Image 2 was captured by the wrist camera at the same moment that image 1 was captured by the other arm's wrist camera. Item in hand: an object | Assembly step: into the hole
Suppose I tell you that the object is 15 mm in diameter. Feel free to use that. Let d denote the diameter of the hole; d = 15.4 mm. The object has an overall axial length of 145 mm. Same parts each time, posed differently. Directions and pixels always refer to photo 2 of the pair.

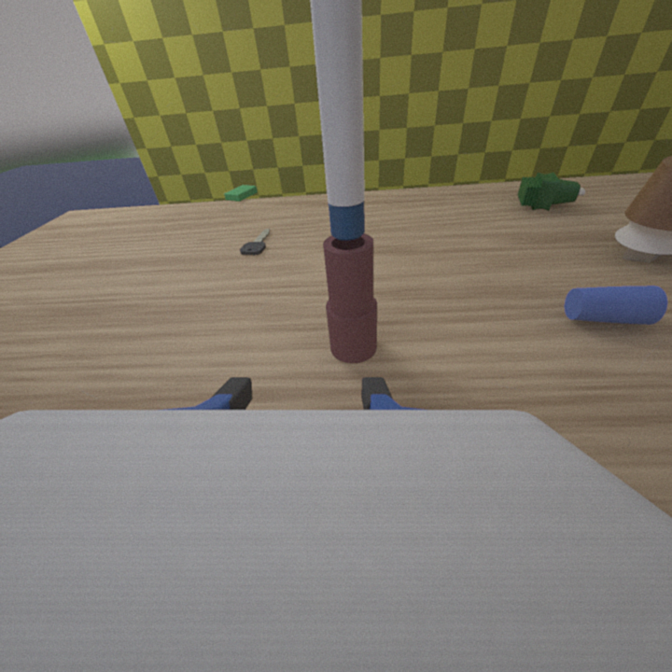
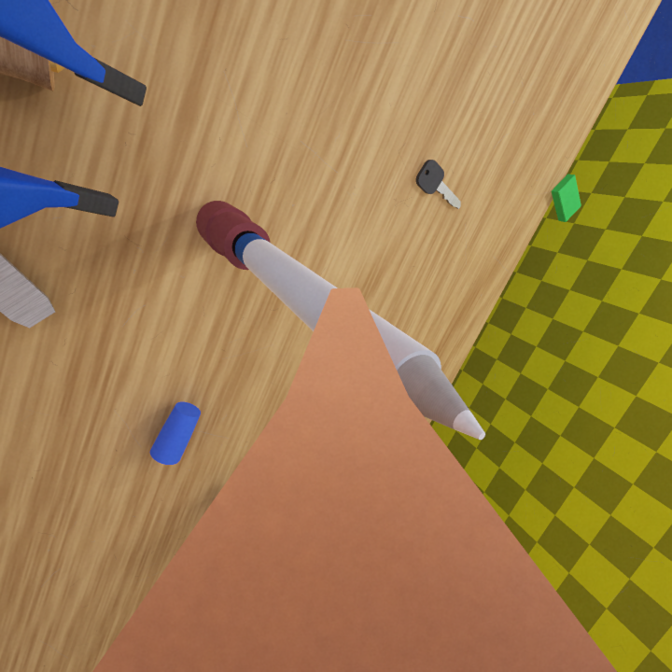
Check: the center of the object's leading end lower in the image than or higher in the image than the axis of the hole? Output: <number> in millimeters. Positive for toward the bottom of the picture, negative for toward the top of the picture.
0.0
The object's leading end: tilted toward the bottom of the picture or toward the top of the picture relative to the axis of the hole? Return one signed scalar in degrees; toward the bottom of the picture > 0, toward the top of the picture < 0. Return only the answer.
0
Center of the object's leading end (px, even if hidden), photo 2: (250, 248)

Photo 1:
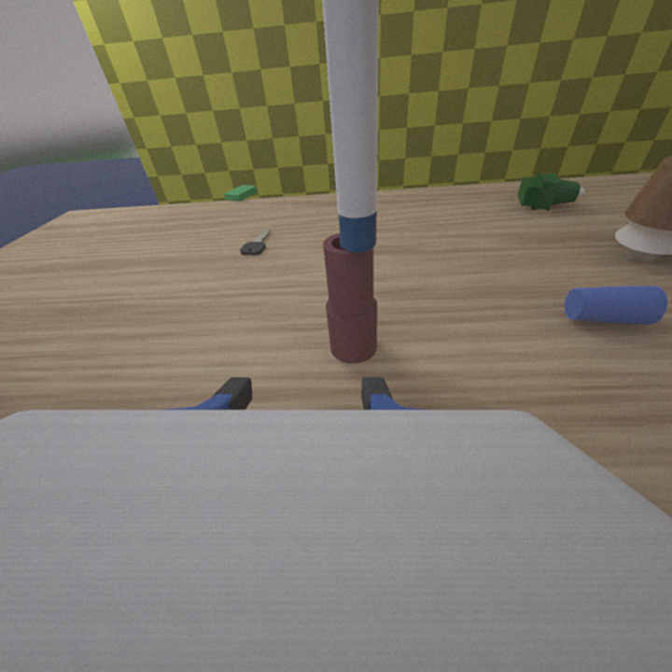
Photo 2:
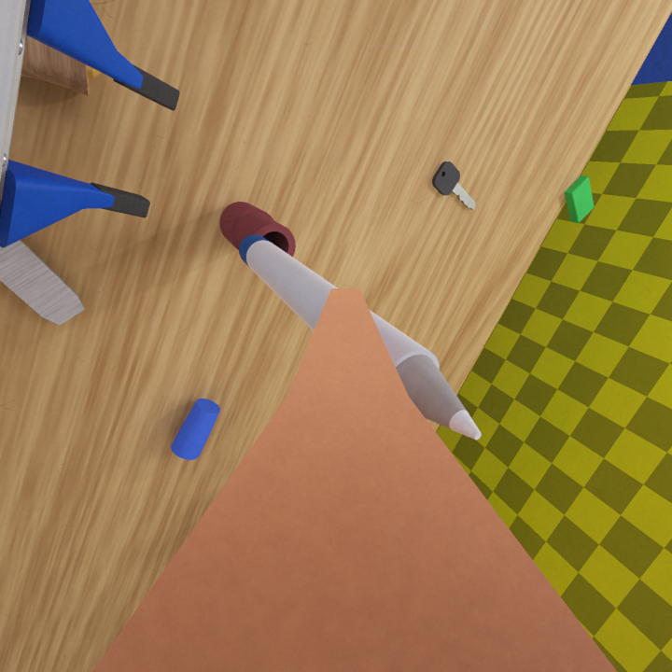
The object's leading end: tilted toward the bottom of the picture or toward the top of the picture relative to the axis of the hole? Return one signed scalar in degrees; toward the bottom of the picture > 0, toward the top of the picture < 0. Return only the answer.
0
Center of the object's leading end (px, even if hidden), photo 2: (254, 249)

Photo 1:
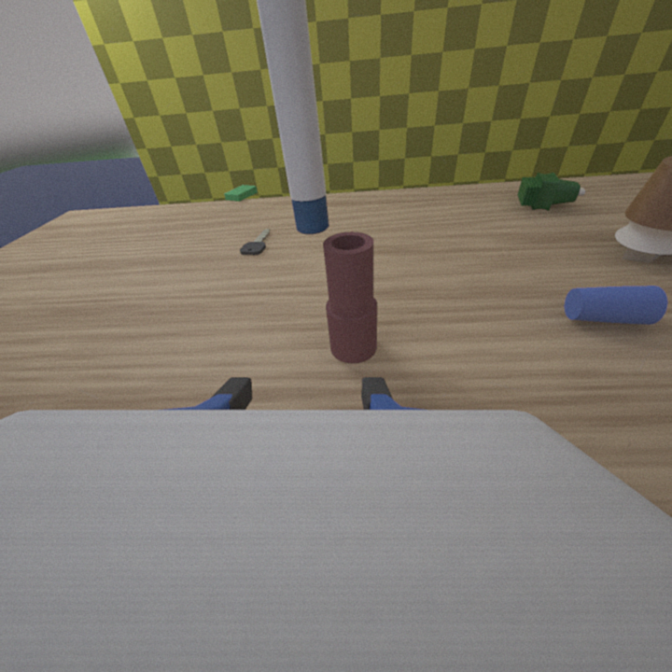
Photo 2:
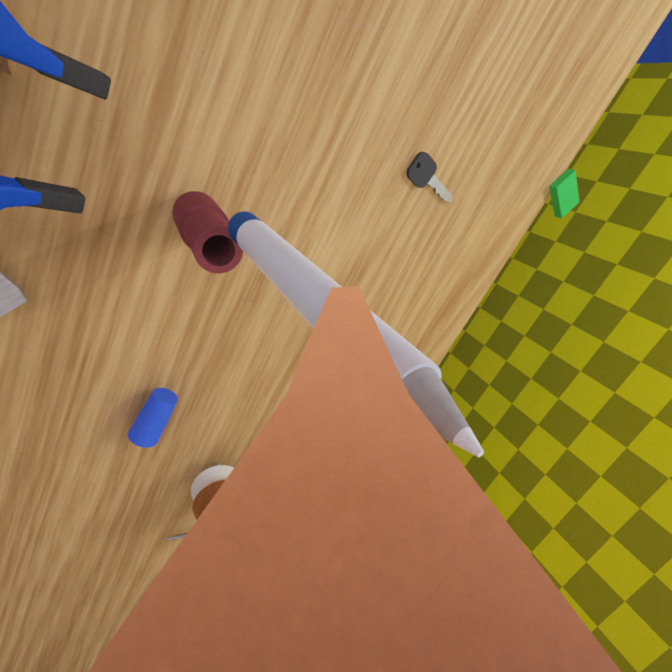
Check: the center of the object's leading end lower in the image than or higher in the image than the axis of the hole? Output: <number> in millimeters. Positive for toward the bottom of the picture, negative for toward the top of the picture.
-11.1
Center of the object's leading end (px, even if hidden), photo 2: (243, 227)

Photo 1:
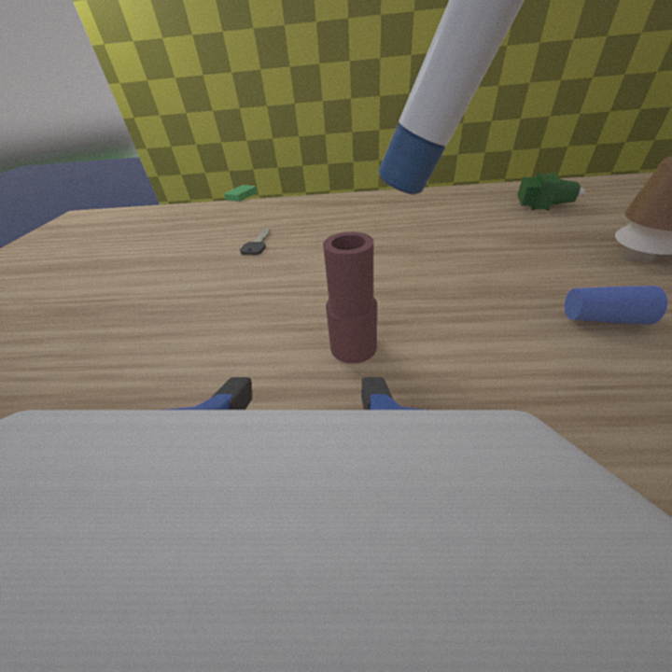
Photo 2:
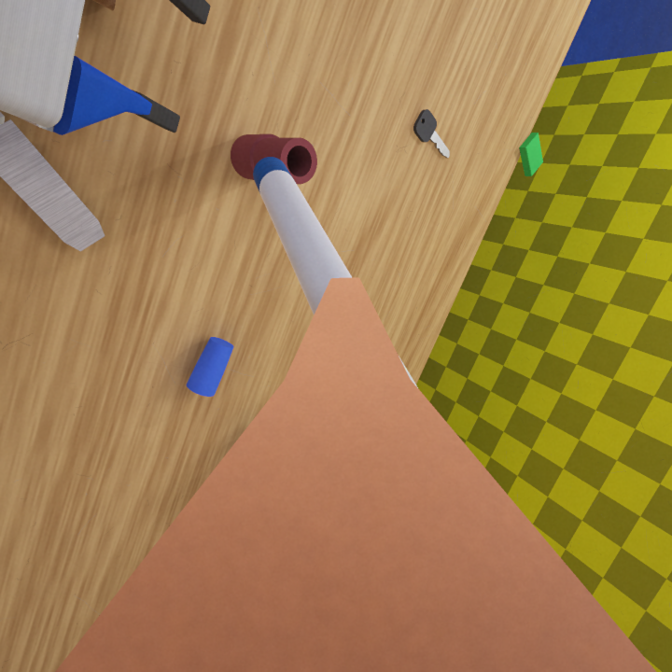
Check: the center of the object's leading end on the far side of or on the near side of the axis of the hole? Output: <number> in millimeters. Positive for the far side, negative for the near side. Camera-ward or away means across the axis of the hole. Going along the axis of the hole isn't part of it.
-33.0
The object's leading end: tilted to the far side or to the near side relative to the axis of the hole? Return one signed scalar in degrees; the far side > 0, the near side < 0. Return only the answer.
12
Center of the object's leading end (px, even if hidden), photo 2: (269, 173)

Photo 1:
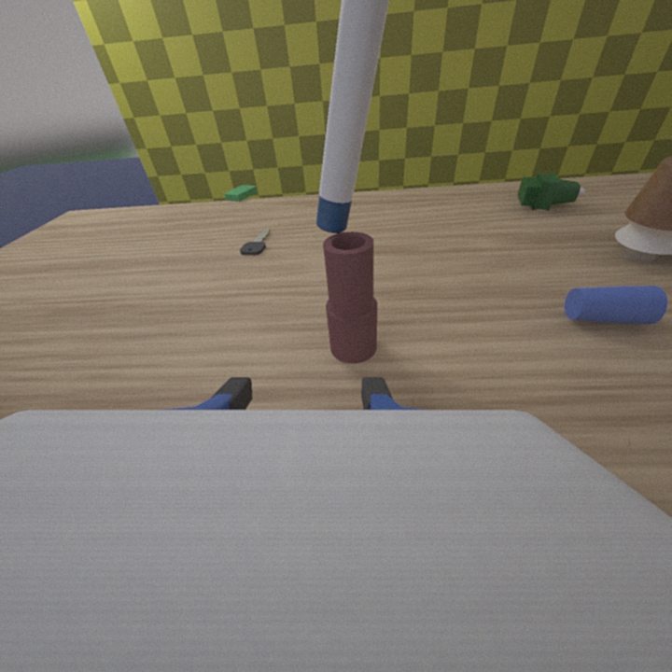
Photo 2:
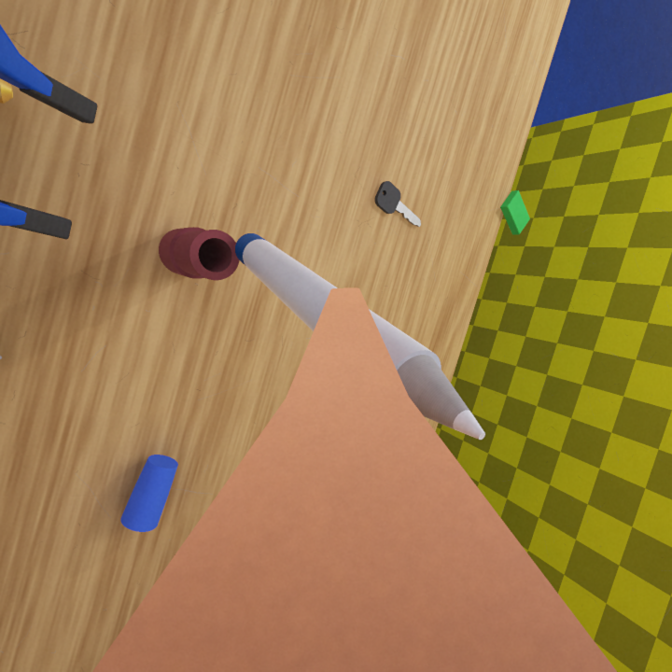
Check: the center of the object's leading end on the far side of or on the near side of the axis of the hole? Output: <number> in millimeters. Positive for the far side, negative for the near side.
15.9
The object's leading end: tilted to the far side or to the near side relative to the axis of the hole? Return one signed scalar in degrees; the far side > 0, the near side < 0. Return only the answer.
5
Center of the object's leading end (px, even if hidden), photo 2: (250, 248)
